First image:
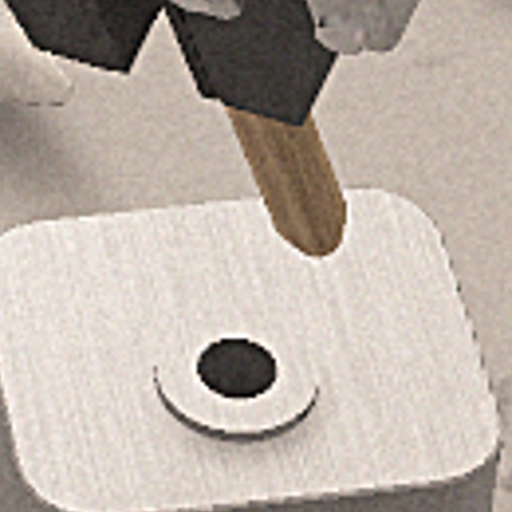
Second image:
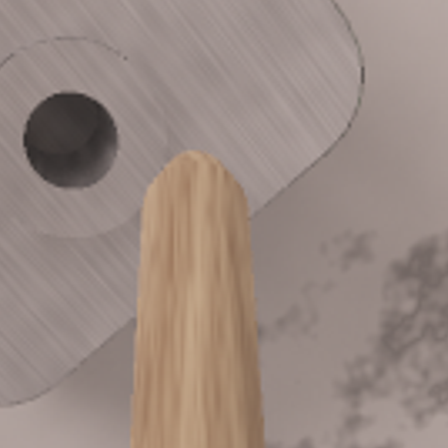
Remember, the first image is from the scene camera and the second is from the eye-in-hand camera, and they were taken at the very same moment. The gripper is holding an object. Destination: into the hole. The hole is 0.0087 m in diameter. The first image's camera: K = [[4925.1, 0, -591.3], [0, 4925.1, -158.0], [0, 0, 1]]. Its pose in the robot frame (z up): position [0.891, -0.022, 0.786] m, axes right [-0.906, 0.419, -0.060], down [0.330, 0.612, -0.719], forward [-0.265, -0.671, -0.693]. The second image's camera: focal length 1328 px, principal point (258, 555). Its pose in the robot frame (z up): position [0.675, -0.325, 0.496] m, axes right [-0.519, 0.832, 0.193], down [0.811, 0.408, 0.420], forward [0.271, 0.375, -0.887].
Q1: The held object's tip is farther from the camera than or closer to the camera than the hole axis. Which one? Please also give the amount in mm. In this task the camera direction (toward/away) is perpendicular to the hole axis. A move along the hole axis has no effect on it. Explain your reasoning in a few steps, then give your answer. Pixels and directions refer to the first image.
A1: Tip at (319, 236), hole at (237, 368)
Gap along the axis ≈ 25.7 mm
Pushed straight in, it lands at (302, 393)
Its miss has a component of 17.9 px closer to the camera
Scale that way ≈ 7.08 px/mm
Offset = 17.9 / 7.08 = 2.5 mm
=> Closer, 2.5 mm

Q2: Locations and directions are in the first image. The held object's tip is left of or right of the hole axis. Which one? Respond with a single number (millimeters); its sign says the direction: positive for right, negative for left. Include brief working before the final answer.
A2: Tip at (319, 236), hole at (237, 368)
Gap along the axis ≈ 25.7 mm
Pushed straight in, it lands at (302, 393)
Its miss has a component of 67.8 px right
Scale that way ≈ 9.36 px/mm
Offset = 67.8 / 9.36 = 7.2 mm
=> 7.2

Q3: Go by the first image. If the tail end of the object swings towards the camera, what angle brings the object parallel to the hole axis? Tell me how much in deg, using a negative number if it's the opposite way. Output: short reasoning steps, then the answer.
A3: Tip at (319, 236)
20 mm back along its center line: (280, 139)
If it were straight, that would be at (332, 106)
The difference has a component of 31.4 px closer to the camera
At about 7.19 px/mm, that's 31.4 / 7.19 = 4.4 mm
Its tail end leans asin(4.4 / 20) = 13° that way, so its tip points farther from the camera
=> -13

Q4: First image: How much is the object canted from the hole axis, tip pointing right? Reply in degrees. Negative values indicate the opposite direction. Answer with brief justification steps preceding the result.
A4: Tip at (319, 236)
20 mm back along its center line: (280, 139)
If it were straight, that would be at (332, 106)
The difference has a component of 49.0 px left
At about 10.0 px/mm, that's 49.0 / 10.0 = 4.9 mm
Its tail end leans asin(4.9 / 20) = 14° that way, so its tip points right
=> 14
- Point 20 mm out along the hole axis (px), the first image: (247, 247)
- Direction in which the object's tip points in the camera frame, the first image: [0.34, 0.55, 0.76]
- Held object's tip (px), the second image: (195, 182)
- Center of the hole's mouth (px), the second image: (71, 141)
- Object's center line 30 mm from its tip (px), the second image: (197, 418)
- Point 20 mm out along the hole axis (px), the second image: (88, 177)
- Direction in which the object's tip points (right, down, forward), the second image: [-0.04, -0.67, 0.74]
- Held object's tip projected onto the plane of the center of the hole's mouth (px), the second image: (153, 135)
